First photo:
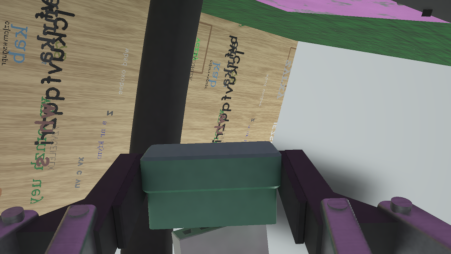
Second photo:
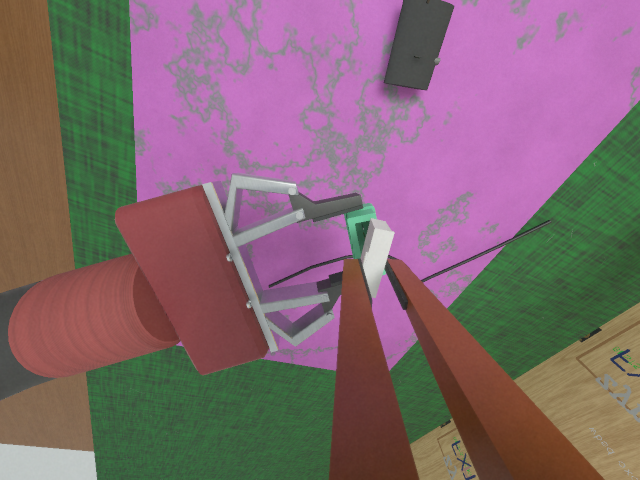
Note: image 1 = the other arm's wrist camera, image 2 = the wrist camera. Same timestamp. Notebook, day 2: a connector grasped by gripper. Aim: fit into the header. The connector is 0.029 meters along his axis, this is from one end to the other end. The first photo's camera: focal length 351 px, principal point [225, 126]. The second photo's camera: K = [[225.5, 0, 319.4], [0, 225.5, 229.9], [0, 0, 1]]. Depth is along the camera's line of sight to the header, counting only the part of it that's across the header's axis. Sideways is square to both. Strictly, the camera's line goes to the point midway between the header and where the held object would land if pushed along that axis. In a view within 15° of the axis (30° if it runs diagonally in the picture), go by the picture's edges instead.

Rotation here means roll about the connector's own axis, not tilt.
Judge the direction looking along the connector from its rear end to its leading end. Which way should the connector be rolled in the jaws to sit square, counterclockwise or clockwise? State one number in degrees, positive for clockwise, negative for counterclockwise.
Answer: -11
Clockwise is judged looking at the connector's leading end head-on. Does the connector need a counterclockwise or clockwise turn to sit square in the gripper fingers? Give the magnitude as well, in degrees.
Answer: 11° clockwise
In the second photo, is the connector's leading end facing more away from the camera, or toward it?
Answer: Away
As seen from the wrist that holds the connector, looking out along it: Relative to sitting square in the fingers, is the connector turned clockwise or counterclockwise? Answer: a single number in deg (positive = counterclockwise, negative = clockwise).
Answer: -11
